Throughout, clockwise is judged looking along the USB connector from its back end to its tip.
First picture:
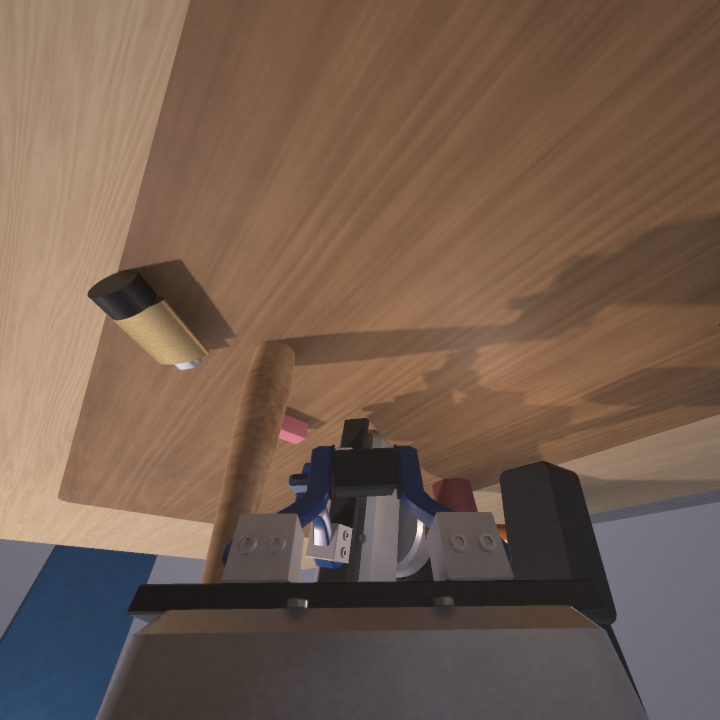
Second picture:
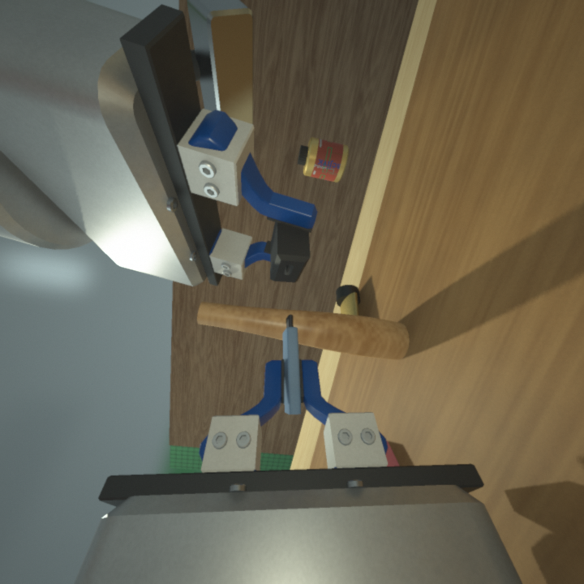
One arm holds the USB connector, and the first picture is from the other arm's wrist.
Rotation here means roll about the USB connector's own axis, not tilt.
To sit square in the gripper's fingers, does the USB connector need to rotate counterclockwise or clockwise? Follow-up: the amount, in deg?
counterclockwise, 10.0°
